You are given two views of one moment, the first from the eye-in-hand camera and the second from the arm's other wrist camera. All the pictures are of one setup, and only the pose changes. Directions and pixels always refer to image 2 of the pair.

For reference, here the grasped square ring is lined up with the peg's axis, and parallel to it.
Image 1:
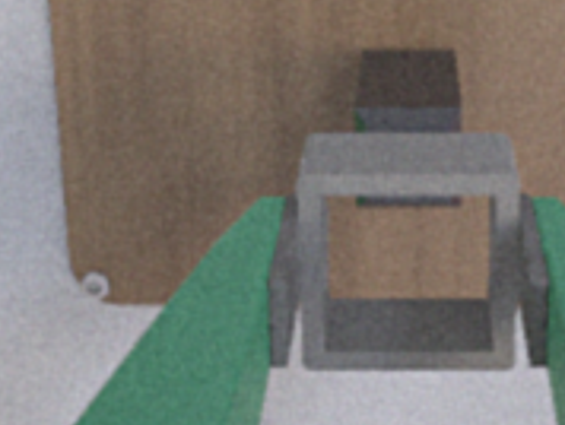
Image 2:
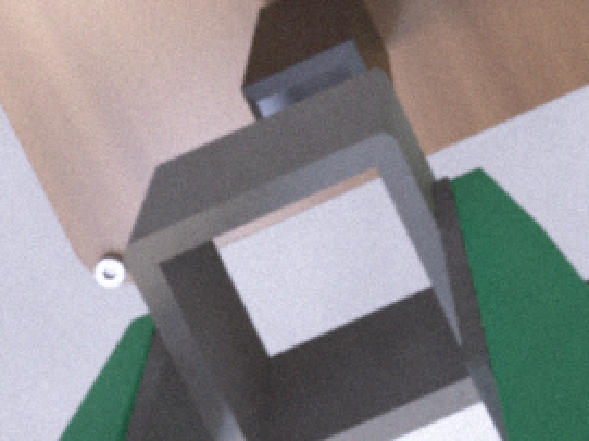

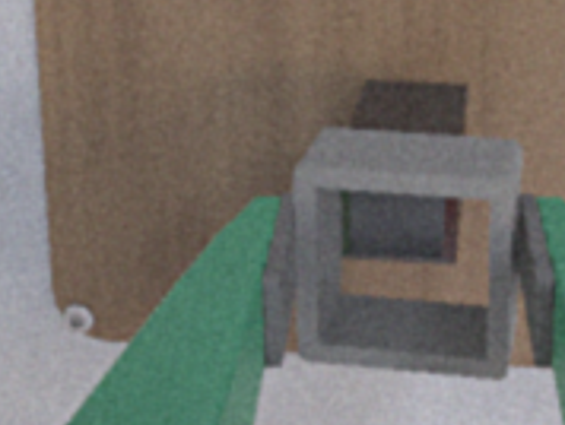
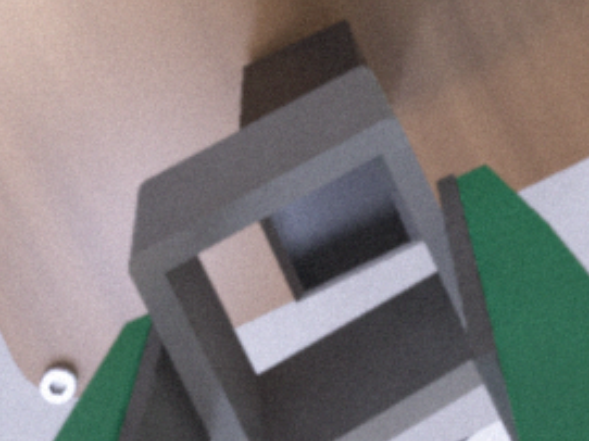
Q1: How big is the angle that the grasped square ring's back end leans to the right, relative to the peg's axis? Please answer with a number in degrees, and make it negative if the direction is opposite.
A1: 5
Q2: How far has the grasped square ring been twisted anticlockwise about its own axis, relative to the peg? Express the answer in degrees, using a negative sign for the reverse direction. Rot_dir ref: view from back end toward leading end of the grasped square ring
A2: 1
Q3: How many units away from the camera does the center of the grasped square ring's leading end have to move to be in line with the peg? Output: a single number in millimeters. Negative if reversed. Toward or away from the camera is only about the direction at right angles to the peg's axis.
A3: -0.2

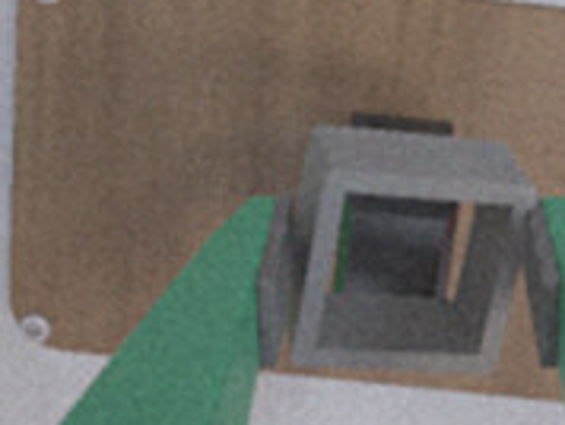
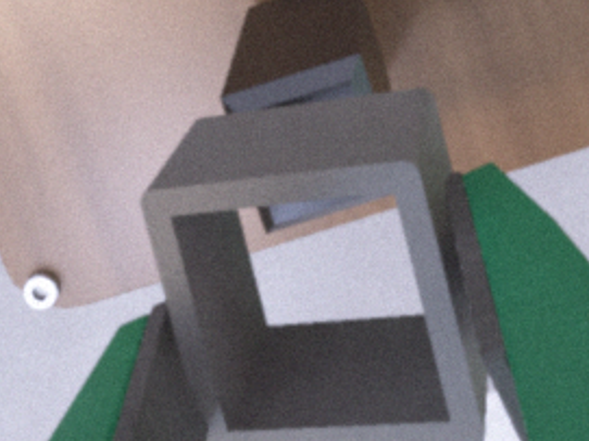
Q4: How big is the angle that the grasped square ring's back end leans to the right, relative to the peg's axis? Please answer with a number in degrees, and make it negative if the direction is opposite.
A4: -12
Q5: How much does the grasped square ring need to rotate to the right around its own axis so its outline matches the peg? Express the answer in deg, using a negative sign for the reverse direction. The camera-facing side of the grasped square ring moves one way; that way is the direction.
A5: -4
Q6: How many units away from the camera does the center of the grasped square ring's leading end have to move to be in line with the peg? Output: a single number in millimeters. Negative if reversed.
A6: -6.6

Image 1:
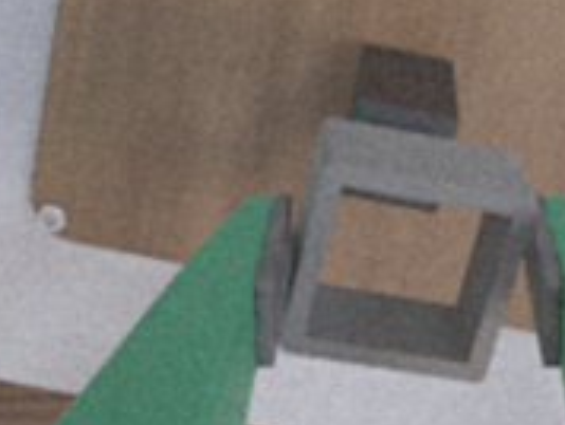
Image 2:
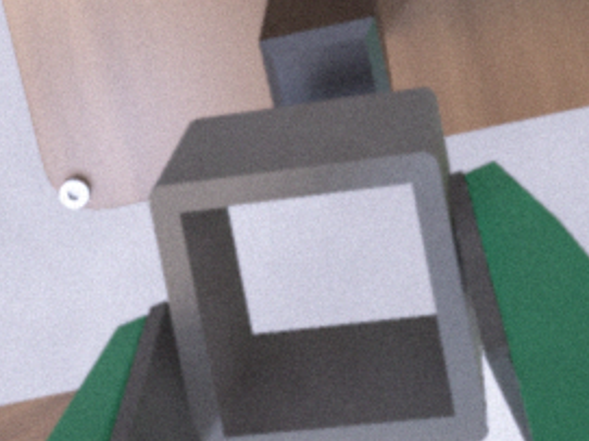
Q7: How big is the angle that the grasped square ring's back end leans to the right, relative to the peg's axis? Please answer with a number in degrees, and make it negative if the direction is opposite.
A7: -6
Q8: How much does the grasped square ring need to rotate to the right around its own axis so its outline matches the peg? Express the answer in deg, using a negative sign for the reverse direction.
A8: -2
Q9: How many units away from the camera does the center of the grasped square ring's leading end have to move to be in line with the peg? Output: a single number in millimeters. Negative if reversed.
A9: -2.4

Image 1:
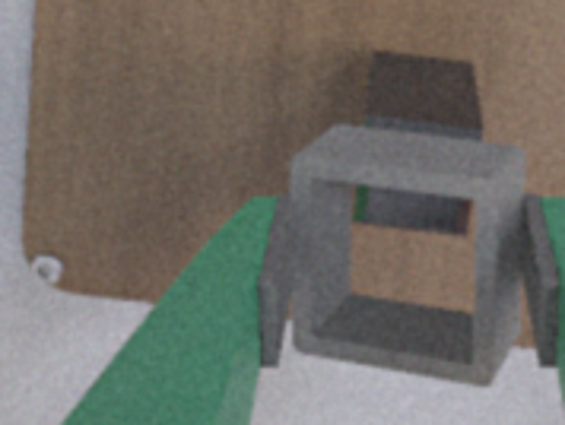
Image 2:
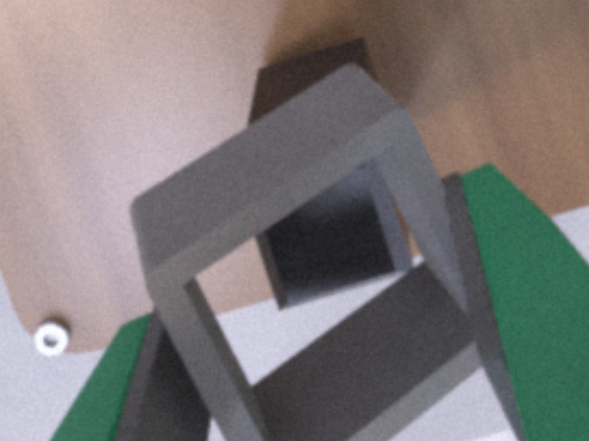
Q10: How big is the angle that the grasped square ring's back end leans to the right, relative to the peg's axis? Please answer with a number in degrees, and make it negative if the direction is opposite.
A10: 19
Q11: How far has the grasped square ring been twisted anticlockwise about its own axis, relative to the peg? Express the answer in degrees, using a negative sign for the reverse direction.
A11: 8
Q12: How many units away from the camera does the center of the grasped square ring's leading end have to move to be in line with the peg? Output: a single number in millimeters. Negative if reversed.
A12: 3.9
